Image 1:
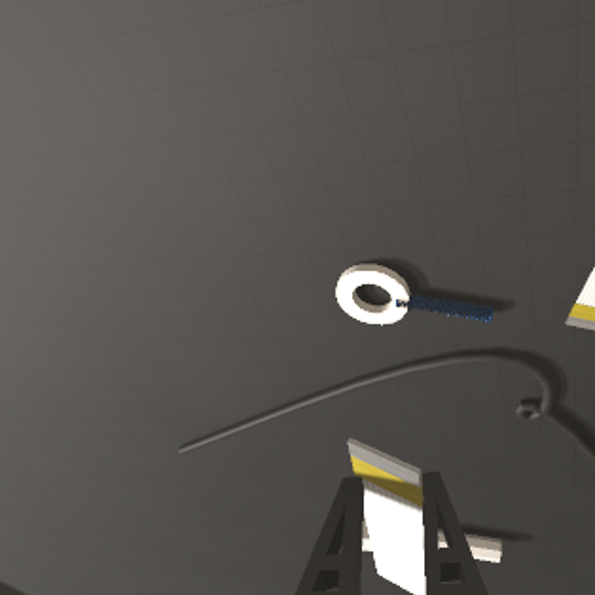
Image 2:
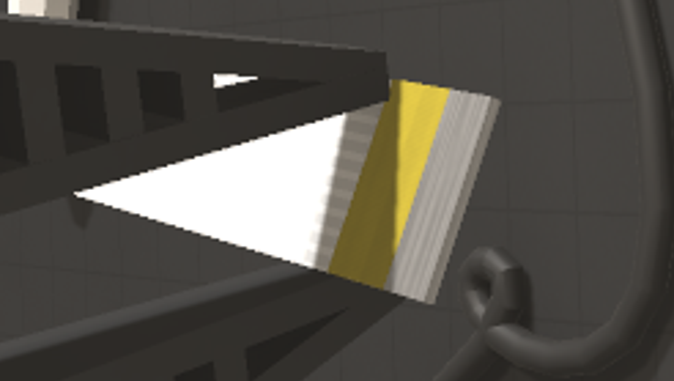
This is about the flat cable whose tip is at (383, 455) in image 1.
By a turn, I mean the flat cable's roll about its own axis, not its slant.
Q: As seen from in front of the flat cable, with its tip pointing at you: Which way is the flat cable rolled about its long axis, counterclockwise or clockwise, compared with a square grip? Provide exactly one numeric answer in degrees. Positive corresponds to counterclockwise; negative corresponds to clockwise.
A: -31
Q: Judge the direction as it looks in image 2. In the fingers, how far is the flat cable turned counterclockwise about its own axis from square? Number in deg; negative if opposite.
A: -31
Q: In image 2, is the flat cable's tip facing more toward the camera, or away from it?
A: toward
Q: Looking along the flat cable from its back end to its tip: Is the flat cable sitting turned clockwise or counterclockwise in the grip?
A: counterclockwise
